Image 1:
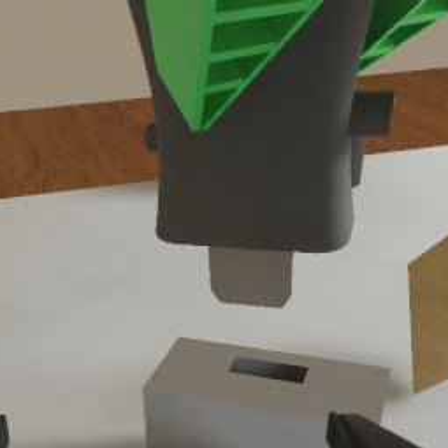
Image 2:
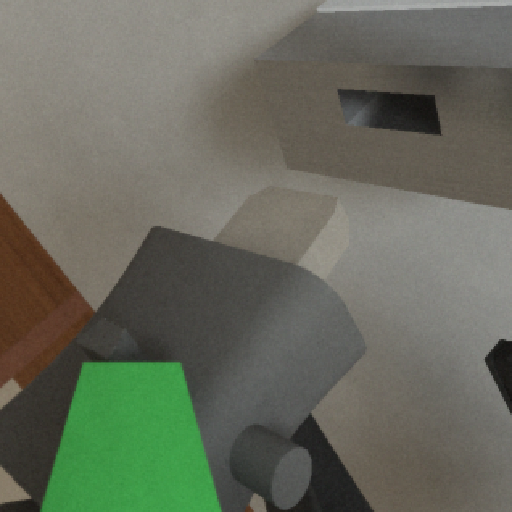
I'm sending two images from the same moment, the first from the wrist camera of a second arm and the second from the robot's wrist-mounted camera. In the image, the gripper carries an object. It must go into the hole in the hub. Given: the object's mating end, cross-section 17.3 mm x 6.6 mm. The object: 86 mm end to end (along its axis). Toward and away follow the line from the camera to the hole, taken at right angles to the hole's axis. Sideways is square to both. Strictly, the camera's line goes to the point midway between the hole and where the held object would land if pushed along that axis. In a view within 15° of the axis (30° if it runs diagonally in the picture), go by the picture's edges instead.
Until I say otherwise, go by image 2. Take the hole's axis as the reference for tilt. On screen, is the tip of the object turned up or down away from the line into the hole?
up

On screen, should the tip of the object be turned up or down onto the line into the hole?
down

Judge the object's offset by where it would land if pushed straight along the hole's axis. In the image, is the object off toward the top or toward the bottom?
Bottom

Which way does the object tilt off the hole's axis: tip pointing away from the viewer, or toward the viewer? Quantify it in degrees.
Toward, 7°

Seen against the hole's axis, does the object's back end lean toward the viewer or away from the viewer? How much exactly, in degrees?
Away, 7°

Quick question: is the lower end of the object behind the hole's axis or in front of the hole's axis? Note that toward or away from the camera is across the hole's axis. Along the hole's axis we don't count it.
Behind

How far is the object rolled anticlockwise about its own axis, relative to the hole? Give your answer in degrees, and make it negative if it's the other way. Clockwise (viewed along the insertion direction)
3

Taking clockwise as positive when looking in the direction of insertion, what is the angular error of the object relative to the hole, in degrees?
-3°

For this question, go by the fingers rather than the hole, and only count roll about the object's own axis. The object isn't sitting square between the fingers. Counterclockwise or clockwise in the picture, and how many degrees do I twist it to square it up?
Clockwise, 32°

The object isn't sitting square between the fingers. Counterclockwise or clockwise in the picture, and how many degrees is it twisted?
Counterclockwise, 32°

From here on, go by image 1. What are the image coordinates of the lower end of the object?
[253, 298]

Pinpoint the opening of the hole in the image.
[268, 369]

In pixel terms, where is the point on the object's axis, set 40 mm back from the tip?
[252, 109]

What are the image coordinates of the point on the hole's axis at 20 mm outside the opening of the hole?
[273, 294]

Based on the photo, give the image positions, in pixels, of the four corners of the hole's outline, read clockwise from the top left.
[236, 356], [308, 367], [302, 383], [228, 371]

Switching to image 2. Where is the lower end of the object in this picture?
[308, 202]

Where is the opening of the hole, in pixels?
[386, 111]

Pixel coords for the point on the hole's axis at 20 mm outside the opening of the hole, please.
[322, 174]

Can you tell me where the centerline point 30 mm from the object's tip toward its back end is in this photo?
[200, 346]

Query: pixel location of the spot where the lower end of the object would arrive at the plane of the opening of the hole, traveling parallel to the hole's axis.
[375, 135]

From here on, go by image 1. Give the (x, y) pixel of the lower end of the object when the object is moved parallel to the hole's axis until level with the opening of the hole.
[249, 379]

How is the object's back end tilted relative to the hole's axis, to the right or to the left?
Left

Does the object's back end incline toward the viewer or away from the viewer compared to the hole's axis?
Toward

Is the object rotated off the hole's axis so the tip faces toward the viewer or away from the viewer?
Away
